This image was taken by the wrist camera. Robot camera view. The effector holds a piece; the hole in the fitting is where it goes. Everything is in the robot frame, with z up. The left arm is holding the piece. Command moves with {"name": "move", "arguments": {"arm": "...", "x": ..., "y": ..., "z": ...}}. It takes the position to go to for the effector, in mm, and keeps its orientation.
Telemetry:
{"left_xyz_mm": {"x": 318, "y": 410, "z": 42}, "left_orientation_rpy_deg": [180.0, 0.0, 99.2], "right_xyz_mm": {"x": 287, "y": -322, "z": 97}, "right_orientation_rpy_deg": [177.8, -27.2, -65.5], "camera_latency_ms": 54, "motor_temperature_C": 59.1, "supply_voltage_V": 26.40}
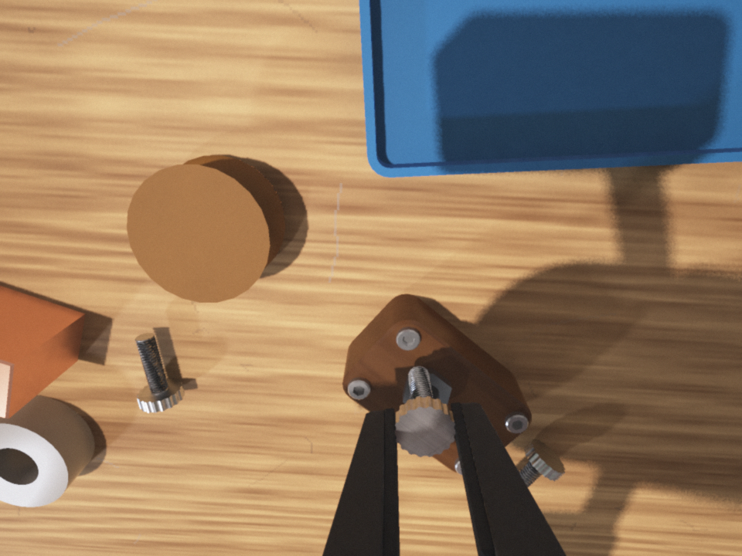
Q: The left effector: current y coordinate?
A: 410
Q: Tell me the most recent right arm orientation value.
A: [177.8, -27.2, -65.5]
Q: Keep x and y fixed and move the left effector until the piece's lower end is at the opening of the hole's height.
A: {"name": "move", "arguments": {"arm": "left", "x": 318, "y": 410, "z": 39}}
